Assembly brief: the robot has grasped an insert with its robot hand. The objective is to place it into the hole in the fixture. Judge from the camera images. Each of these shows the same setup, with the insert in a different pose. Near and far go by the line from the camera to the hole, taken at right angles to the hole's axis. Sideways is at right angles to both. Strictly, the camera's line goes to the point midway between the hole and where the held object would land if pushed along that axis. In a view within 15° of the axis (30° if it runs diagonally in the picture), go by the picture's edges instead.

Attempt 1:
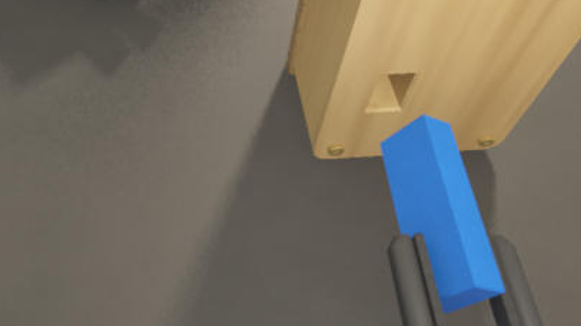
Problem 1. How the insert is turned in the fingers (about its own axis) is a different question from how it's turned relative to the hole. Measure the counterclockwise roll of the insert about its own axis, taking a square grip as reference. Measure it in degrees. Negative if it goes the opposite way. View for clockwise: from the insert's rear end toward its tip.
-28
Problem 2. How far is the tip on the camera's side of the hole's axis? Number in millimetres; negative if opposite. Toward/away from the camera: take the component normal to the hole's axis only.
1
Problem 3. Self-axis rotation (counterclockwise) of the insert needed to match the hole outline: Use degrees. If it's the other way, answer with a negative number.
28
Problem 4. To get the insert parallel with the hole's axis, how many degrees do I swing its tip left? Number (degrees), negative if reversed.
4
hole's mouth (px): (391, 93)

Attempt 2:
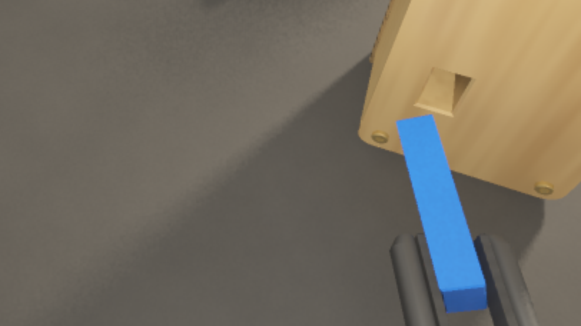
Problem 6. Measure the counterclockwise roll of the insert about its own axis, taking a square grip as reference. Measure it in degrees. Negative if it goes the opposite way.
22
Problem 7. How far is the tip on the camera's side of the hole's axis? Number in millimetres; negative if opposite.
1
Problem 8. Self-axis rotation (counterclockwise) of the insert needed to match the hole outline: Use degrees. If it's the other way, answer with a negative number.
-22
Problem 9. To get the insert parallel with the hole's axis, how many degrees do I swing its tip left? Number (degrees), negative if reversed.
-20
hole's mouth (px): (443, 92)

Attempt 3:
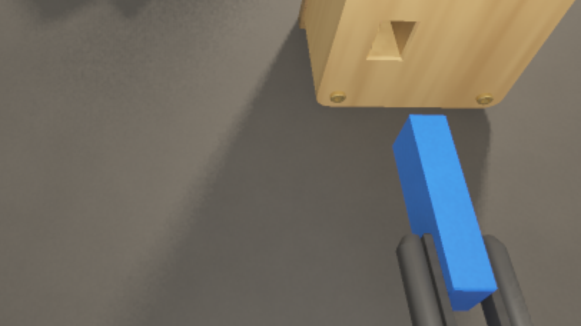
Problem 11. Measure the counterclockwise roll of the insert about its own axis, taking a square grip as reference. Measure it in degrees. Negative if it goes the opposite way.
0
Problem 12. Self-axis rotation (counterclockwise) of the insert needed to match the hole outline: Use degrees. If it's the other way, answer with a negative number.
0
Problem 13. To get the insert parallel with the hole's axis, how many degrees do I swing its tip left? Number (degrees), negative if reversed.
1
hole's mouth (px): (392, 41)

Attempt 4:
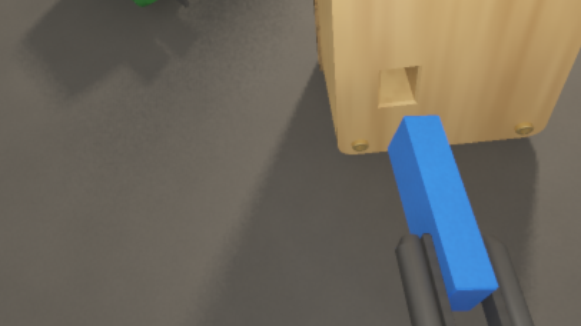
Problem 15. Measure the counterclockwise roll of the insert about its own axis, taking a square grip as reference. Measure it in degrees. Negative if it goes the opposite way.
0
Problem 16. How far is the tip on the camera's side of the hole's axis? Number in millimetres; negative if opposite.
0
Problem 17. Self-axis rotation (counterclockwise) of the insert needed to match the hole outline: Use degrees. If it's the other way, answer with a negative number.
12
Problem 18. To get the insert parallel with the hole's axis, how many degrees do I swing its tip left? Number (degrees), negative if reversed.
-1
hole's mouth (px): (398, 87)
